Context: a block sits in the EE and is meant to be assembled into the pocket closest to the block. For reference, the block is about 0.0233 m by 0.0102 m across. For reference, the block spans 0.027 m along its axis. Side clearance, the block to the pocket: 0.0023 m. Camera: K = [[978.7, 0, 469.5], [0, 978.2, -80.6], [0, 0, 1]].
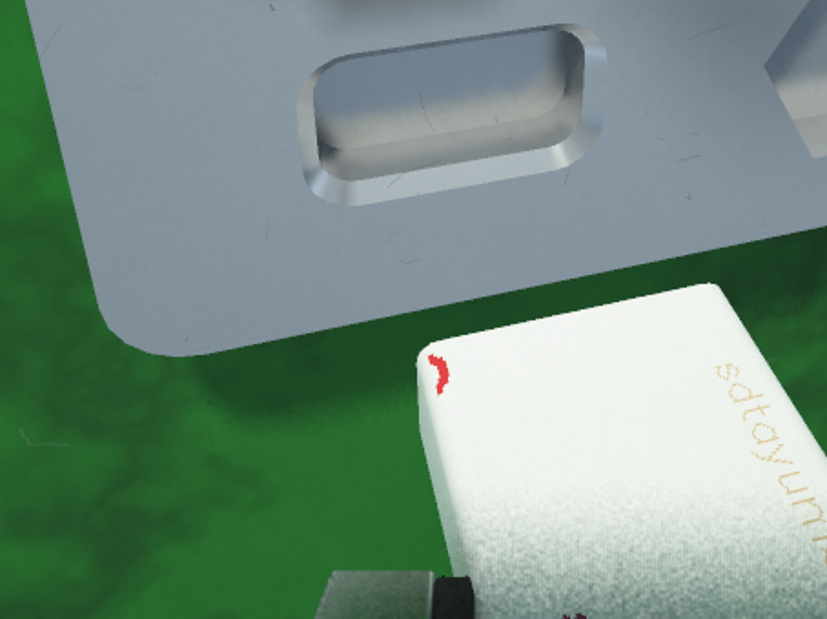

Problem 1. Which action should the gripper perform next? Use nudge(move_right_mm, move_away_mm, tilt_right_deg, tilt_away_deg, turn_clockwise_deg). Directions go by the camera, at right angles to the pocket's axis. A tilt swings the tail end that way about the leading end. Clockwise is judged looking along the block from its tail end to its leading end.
nudge(-1.2, -1.0, 0, 0, 0)
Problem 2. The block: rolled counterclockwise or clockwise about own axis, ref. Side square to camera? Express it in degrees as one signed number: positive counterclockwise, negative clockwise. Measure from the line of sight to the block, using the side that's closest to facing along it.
-17.7
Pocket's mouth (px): (457, 116)
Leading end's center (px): (571, 358)
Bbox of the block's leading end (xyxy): [414, 276, 721, 441]
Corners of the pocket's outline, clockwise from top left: (311, 75), (592, 33), (586, 151), (323, 198)
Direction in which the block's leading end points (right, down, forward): [-0.25, -0.42, 0.87]
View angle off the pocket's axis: 39.0°
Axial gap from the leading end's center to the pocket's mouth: 2.98 cm
